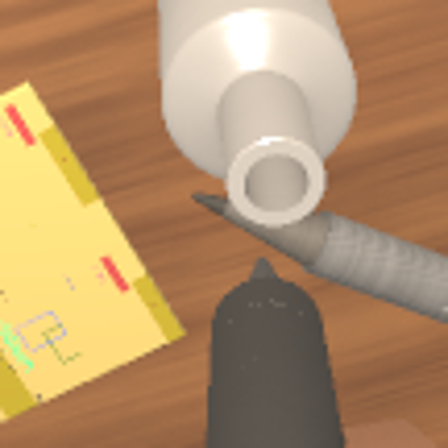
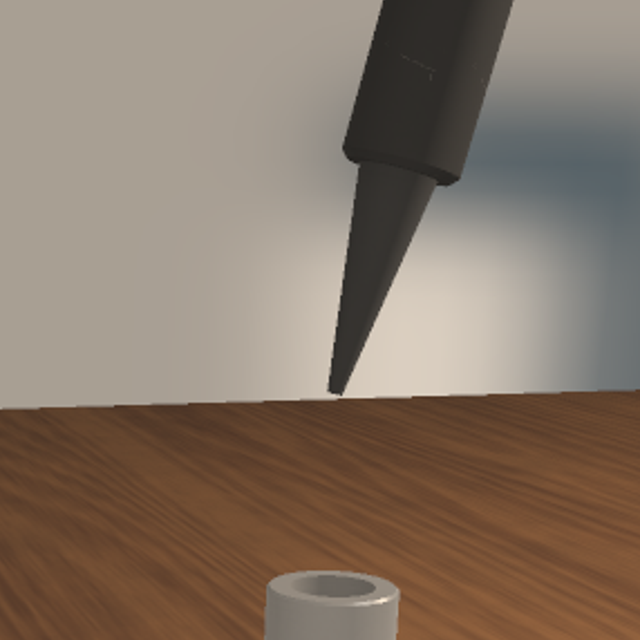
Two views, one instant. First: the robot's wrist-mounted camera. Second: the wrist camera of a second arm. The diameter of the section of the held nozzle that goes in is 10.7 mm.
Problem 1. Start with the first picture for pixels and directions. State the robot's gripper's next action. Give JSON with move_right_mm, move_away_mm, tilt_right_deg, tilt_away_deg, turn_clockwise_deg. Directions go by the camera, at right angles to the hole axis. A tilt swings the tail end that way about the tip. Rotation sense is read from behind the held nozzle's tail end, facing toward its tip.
{"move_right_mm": 4.8, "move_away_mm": 0.2, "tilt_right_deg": 1, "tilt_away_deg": 14, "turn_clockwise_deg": 0}
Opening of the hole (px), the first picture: (276, 183)
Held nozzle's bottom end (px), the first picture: (262, 263)
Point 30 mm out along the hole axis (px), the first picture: (293, 272)
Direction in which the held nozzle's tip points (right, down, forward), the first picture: [-0.01, -0.09, 1.00]
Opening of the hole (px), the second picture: (332, 586)
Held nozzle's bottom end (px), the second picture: (334, 393)
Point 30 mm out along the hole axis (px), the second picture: (344, 368)
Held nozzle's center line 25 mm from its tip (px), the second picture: (388, 208)
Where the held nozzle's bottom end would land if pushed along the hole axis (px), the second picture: (325, 577)
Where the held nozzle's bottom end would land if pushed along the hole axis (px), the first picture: (250, 187)
